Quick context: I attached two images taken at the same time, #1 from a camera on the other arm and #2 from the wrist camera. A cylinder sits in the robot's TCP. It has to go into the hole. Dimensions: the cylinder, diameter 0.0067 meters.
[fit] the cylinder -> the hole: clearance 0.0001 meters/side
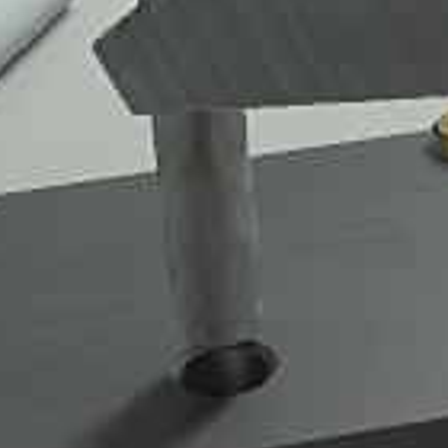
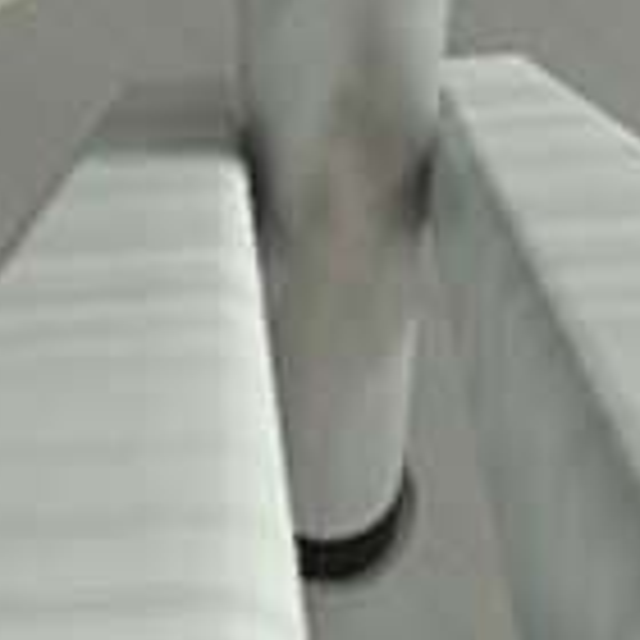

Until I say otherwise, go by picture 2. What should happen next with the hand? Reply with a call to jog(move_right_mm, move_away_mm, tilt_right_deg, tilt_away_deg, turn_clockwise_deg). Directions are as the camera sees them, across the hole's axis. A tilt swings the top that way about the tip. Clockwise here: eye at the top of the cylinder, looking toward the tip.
jog(0.1, 0.0, 0, 0, 0)
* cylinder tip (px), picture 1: [218, 322]
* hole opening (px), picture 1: [223, 366]
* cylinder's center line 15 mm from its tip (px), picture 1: [201, 145]
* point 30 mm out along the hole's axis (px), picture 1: [187, 2]
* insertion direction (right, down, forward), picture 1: [0.04, 0.81, 0.59]
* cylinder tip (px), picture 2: [323, 462]
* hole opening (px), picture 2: [324, 499]
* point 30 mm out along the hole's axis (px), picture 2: [336, 152]
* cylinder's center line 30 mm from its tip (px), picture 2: [338, 89]
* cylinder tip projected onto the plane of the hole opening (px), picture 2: [322, 499]
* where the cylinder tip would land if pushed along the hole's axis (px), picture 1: [223, 366]
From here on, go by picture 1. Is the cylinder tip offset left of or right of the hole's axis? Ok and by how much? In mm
0 mm
